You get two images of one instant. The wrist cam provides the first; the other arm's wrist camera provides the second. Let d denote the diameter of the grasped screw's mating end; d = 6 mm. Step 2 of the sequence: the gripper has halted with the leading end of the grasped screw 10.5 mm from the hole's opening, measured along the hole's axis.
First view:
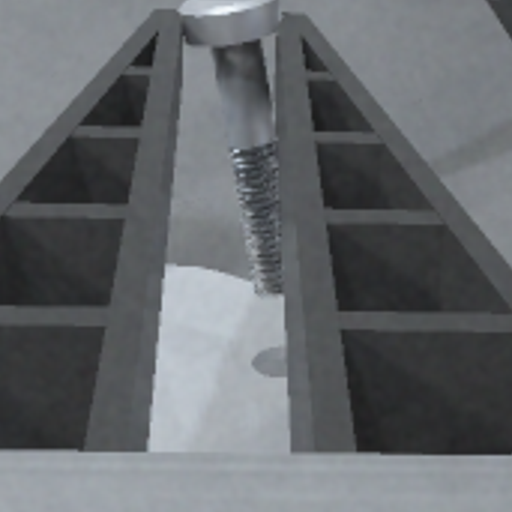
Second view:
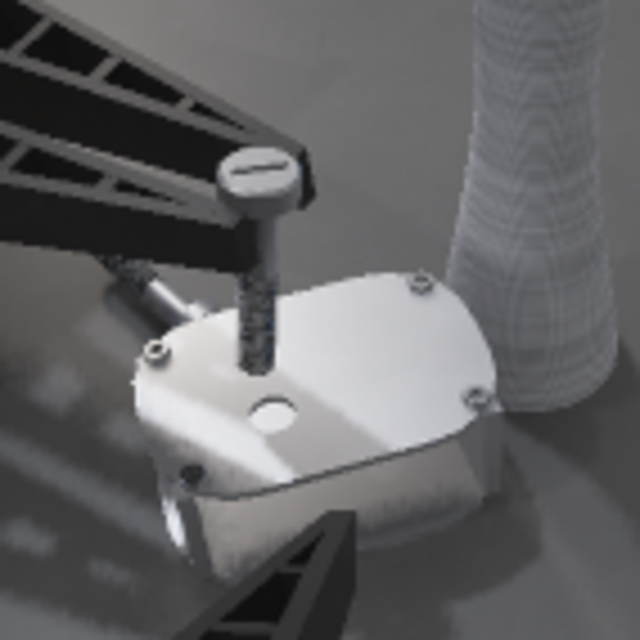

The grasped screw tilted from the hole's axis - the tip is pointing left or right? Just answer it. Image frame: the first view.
Right
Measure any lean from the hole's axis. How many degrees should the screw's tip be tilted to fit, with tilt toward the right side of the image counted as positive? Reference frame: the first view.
-7°
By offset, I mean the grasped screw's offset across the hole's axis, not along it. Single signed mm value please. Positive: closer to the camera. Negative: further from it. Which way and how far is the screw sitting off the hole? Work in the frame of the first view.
2
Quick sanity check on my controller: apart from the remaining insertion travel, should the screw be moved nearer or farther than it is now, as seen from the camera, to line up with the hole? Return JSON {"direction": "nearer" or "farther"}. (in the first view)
{"direction": "farther"}
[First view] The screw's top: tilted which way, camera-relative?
Away from the camera.
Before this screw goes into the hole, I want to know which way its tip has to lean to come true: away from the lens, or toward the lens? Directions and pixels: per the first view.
Away from the lens
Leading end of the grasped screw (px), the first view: (278, 288)
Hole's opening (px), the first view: (282, 361)
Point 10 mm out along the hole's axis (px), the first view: (278, 286)
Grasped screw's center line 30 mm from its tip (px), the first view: (236, 44)
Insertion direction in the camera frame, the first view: [0.04, 0.96, 0.27]
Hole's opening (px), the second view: (272, 413)
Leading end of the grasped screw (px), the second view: (256, 363)
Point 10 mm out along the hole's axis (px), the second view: (265, 369)
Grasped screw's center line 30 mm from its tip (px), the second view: (258, 202)
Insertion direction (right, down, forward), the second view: [-0.08, 0.61, 0.79]
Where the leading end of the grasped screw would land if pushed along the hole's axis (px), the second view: (264, 410)
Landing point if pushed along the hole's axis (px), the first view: (282, 367)
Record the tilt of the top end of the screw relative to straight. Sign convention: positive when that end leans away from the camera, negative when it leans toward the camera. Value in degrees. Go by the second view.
2°
